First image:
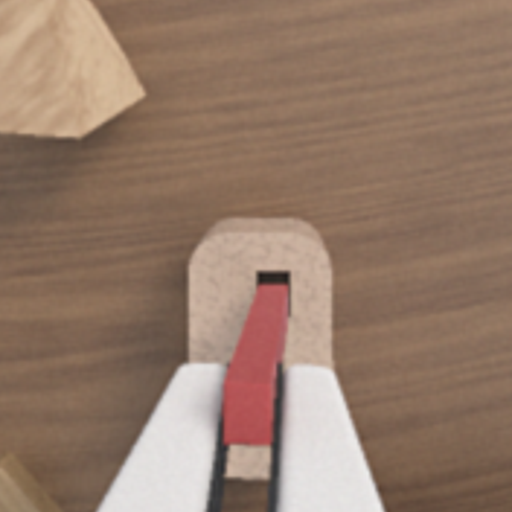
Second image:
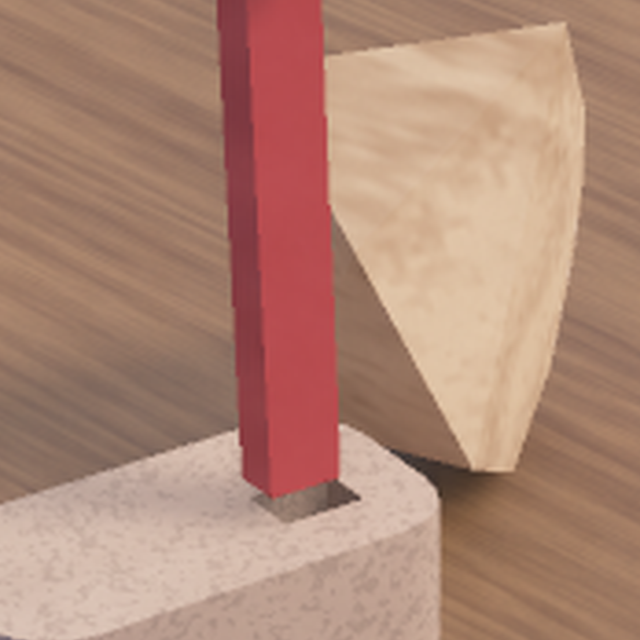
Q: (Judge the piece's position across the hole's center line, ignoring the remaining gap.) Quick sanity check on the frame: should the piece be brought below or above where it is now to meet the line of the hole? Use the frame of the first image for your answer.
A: Above
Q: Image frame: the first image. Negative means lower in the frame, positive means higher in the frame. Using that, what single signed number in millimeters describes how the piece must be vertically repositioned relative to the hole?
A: +1.5 mm
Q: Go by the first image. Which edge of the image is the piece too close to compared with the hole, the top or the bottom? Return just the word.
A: bottom
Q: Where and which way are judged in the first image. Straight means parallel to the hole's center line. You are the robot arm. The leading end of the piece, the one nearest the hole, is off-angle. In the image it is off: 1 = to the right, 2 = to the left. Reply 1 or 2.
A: 1
